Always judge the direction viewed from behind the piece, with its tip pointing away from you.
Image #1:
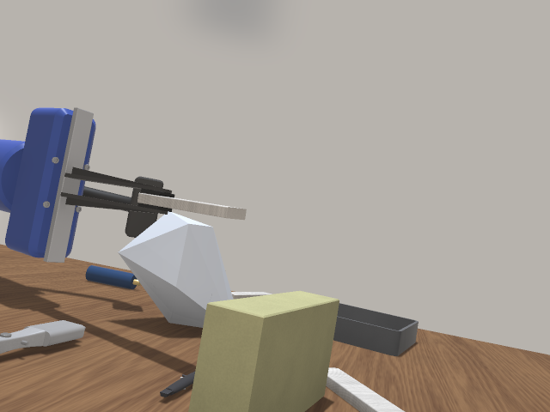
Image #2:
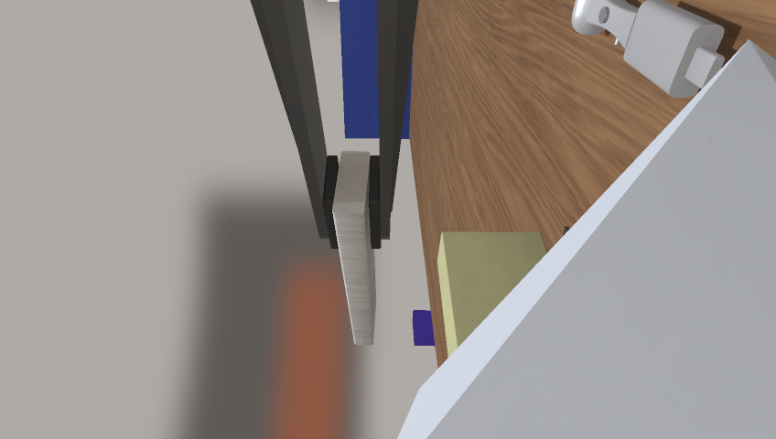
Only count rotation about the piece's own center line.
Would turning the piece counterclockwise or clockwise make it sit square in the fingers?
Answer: counterclockwise

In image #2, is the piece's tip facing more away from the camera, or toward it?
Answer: away
